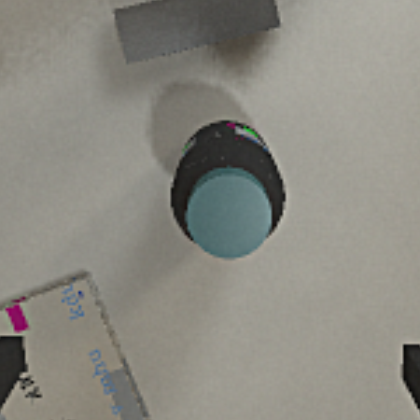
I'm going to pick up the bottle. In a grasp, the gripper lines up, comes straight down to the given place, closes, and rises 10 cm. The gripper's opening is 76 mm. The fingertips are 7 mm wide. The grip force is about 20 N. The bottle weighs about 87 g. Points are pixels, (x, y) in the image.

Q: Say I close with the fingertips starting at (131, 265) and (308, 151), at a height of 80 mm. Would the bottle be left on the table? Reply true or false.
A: false
